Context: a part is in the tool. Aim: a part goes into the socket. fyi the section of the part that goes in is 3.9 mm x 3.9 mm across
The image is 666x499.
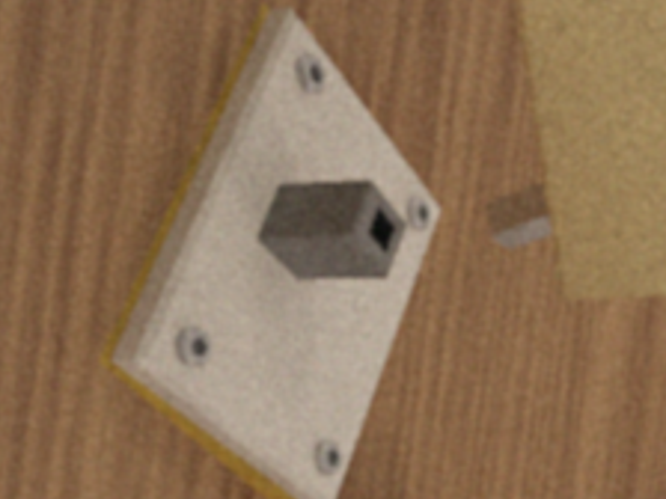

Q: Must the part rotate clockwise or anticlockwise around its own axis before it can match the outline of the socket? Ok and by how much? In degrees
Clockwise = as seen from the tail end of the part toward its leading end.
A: Can't tell exactly from this view: somewhere between 42° clockwise and 7° clockwise. A closer look or another angle would help.

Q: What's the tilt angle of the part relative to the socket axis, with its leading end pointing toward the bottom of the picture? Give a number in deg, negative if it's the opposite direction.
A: 16

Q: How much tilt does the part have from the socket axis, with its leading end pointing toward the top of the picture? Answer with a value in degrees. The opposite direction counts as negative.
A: -16

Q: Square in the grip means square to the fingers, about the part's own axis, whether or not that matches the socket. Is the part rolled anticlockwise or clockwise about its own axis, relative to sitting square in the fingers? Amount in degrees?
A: Unclear from this view: probably between 7° anticlockwise and 43° anticlockwise. I'd look again from closer, or from another side.

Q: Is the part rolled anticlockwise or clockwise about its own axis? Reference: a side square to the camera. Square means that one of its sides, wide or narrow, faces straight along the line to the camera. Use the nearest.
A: Clockwise

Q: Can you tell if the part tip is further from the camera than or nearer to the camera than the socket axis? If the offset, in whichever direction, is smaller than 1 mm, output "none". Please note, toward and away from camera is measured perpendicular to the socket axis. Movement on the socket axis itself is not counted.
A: Nearer
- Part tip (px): (497, 226)
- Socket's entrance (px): (382, 229)
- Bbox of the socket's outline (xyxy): [367, 204, 396, 254]
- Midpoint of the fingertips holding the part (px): (661, 194)
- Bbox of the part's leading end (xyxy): [484, 202, 510, 250]
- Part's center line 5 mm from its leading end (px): (539, 210)
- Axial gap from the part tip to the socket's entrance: 25.8 mm
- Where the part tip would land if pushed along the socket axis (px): (299, 232)
